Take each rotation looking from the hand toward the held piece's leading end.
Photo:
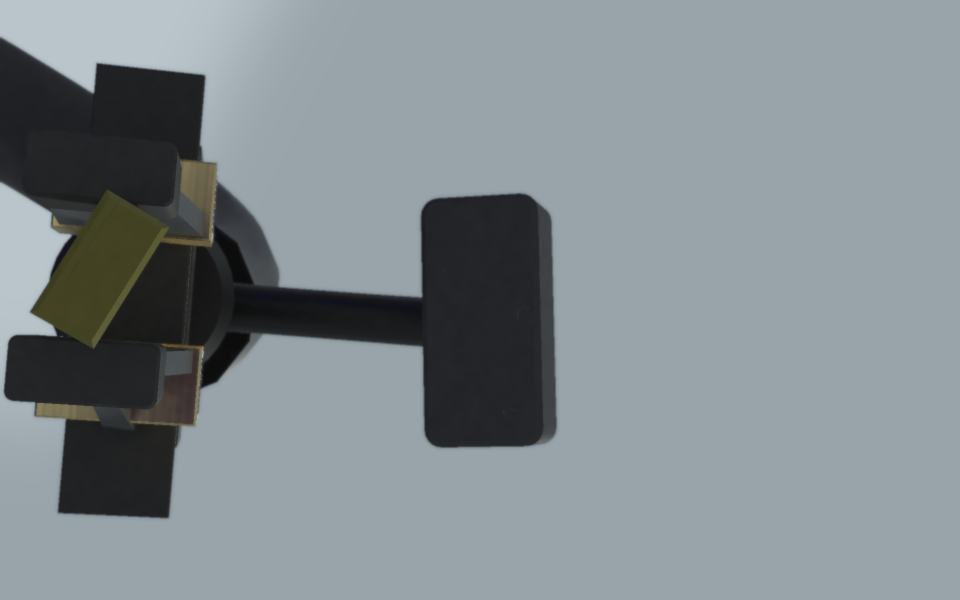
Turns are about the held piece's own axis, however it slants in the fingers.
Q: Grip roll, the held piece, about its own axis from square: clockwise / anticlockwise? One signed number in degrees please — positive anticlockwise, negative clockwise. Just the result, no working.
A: 26.3
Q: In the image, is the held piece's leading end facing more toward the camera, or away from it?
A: toward
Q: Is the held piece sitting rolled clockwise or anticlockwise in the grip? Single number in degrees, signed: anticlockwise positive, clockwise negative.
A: 26.3
